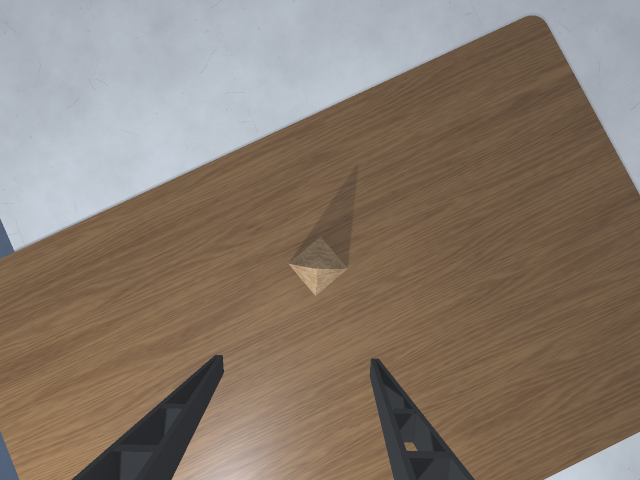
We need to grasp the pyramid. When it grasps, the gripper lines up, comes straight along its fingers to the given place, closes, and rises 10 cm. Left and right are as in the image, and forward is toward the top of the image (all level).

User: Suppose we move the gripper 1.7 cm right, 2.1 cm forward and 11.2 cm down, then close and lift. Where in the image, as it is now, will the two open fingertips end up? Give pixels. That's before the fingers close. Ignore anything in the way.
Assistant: (290, 285) and (363, 286)

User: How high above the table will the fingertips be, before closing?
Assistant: 2.2 cm

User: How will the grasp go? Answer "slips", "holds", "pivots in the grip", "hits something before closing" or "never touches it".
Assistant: slips

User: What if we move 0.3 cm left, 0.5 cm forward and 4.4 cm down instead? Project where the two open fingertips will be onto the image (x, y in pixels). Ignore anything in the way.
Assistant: (246, 324) and (351, 326)

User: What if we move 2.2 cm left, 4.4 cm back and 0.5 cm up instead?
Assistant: (165, 472) and (321, 476)

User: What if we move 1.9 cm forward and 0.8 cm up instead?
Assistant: (216, 327) and (373, 330)

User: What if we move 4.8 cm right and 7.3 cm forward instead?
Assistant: (327, 206) and (470, 209)

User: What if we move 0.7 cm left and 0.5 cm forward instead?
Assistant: (208, 353) and (355, 356)

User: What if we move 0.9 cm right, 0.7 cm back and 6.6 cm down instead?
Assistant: (271, 332) and (363, 333)

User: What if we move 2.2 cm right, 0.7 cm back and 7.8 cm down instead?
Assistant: (291, 327) and (377, 329)

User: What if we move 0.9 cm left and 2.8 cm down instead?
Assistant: (226, 341) and (344, 344)
